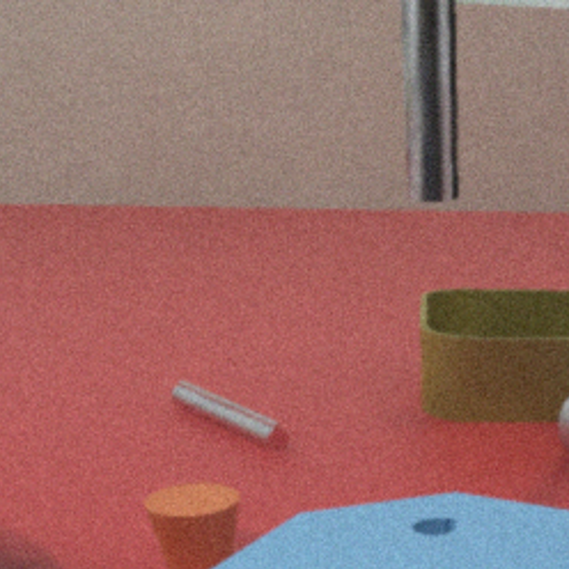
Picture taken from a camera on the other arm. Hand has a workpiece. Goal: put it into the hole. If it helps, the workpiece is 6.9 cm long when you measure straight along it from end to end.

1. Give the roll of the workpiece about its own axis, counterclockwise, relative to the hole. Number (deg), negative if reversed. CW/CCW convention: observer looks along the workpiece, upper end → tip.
-17
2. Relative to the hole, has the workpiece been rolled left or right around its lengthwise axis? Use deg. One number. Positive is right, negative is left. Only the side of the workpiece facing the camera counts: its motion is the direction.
-17
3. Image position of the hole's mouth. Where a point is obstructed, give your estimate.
(434, 526)
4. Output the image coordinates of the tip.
(429, 199)
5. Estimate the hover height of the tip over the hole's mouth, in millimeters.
67.6 mm
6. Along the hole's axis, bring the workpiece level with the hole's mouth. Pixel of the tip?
(433, 528)
